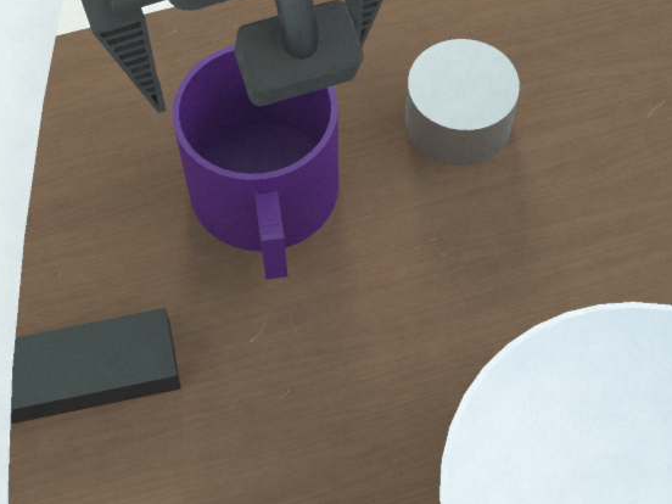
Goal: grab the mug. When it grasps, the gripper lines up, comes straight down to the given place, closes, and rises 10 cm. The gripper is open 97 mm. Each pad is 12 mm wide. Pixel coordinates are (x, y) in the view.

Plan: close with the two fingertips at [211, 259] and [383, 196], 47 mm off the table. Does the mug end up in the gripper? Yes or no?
Yes
